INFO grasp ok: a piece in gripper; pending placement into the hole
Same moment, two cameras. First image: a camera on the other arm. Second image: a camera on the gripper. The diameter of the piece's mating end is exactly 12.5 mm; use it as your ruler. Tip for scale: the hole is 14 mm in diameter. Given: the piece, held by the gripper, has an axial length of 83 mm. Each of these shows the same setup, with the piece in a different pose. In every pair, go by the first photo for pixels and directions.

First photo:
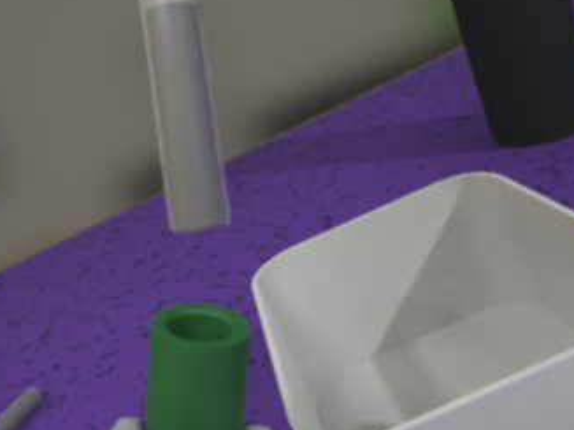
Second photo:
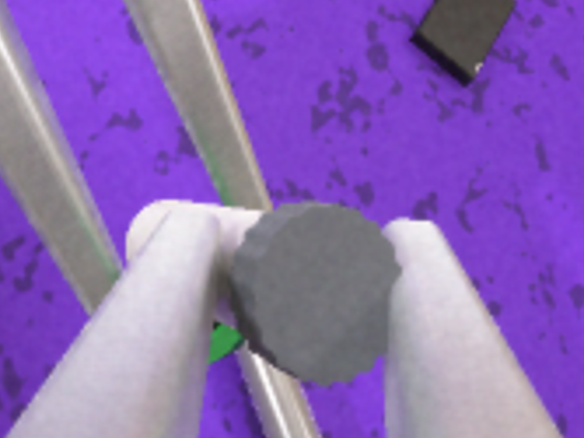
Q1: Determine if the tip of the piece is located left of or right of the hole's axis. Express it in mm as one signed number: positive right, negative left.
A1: -1
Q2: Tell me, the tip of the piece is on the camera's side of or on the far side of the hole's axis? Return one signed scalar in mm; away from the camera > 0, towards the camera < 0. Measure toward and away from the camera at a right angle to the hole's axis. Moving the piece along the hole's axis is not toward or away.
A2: -6

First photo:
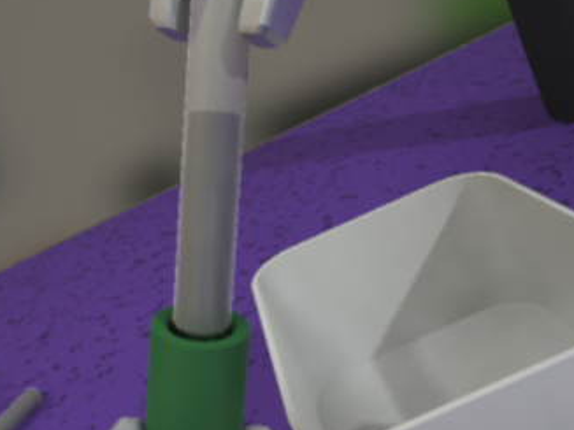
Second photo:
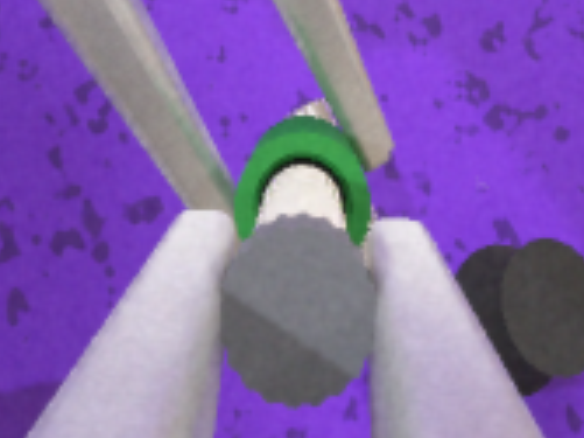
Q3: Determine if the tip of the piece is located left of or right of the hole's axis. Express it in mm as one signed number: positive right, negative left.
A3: 0
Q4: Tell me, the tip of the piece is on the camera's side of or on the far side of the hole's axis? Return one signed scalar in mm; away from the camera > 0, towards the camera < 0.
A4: 0

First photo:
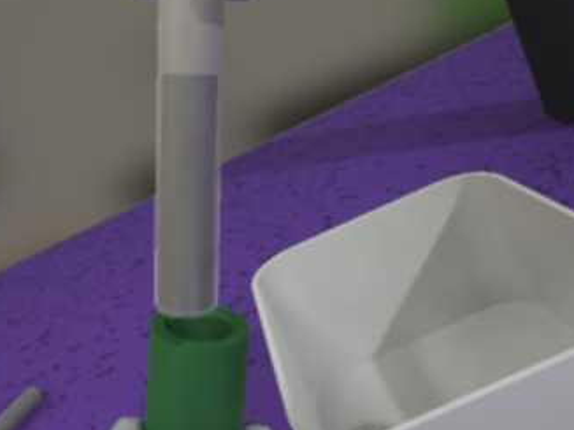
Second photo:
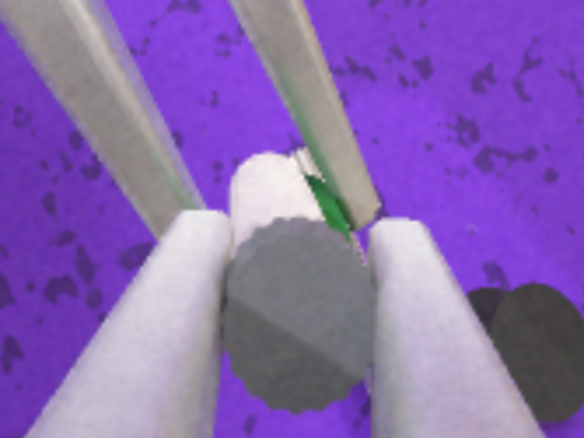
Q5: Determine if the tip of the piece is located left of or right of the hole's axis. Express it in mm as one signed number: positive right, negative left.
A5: -3
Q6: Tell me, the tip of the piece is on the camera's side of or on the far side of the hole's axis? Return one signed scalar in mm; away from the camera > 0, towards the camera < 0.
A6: -12

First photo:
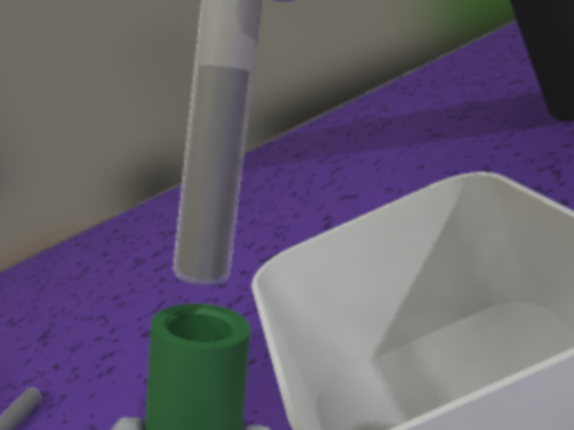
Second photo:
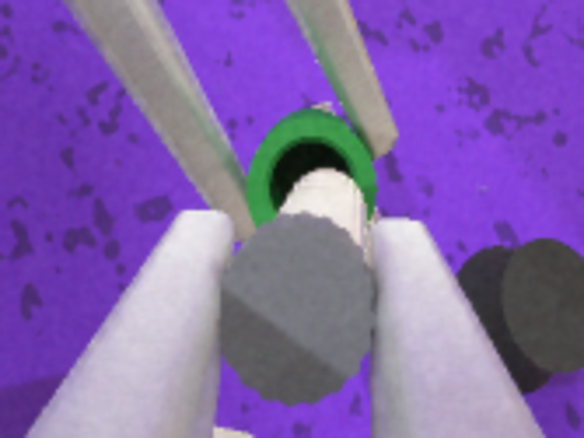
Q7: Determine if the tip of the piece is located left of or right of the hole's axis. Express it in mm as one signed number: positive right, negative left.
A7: -1
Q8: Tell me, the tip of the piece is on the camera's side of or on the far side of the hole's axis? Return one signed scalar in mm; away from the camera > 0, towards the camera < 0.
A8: 3

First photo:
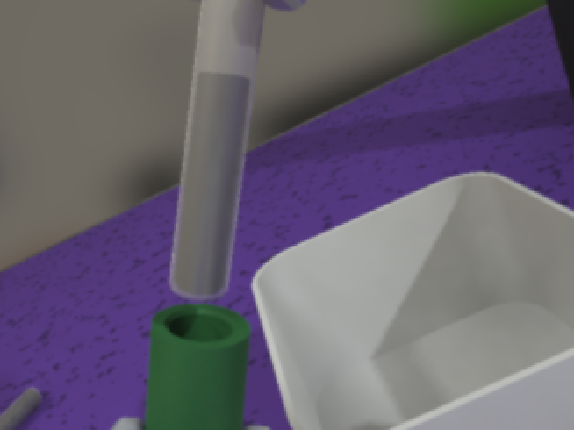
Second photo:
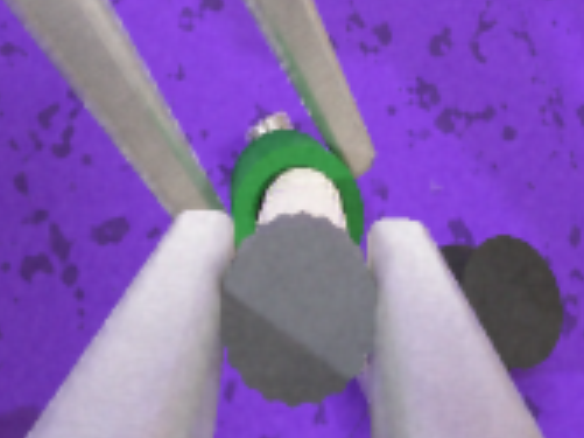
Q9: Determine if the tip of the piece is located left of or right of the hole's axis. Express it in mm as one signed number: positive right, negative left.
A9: -1
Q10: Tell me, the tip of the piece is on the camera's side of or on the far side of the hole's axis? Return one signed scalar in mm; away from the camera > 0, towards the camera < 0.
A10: -2
